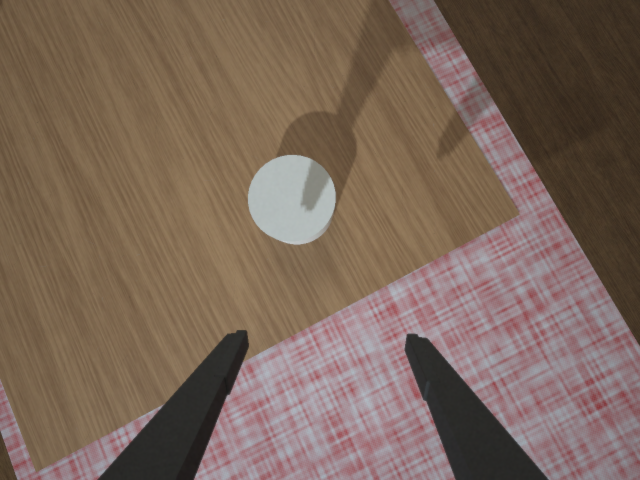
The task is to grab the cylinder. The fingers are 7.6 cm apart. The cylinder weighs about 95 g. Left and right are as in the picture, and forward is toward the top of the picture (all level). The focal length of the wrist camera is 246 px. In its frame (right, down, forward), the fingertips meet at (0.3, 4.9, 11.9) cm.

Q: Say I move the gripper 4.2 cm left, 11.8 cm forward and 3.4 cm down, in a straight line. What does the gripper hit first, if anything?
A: Nothing
